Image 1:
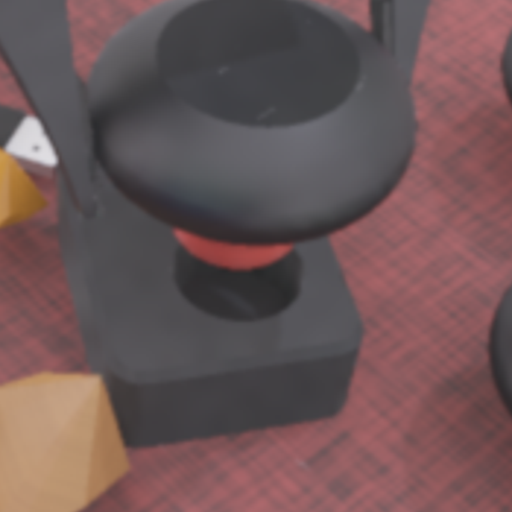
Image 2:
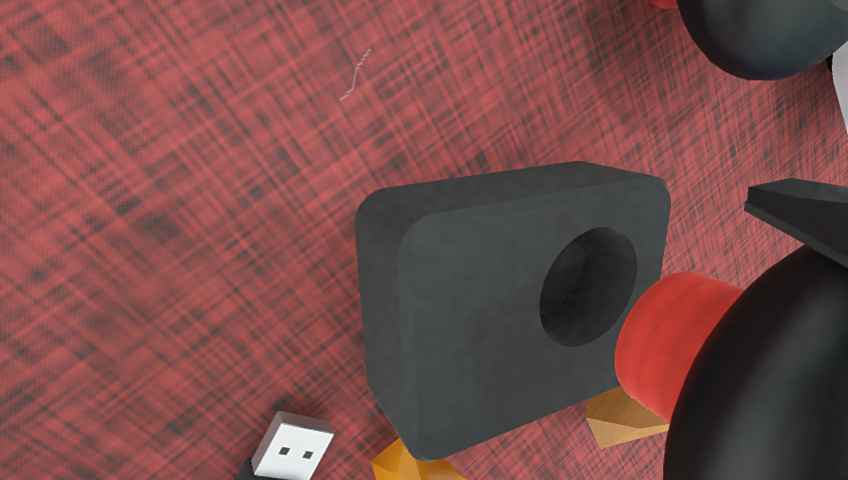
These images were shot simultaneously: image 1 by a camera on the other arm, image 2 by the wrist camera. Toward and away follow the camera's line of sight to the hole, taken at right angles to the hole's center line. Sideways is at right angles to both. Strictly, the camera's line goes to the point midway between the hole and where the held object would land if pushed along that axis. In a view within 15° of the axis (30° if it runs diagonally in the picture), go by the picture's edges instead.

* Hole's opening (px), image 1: [238, 270]
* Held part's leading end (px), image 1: [235, 219]
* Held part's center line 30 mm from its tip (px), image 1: [252, 95]
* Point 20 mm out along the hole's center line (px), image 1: [248, 197]
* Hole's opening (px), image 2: [590, 288]
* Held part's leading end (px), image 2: [663, 334]
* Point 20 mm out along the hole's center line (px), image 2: [678, 333]
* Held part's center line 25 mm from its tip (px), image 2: [826, 419]
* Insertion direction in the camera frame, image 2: [-0.45, -0.29, 0.85]
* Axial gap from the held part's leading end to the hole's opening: 16.3 mm
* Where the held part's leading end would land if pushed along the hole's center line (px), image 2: [595, 298]
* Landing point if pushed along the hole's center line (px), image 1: [227, 277]

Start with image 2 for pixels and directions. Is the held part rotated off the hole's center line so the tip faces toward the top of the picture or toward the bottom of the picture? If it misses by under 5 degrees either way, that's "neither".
neither

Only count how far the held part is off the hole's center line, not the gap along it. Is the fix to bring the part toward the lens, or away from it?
Toward the lens, 2.7 mm.

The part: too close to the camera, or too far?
Too far
